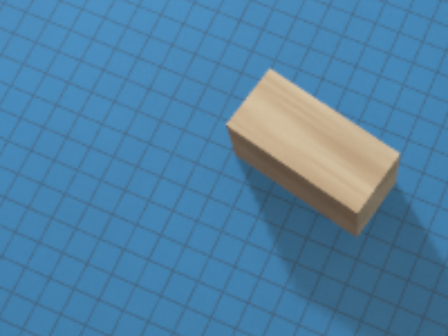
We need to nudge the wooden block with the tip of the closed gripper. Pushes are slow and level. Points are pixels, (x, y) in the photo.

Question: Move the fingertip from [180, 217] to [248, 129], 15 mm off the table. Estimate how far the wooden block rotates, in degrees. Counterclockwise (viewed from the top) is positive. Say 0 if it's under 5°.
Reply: -30
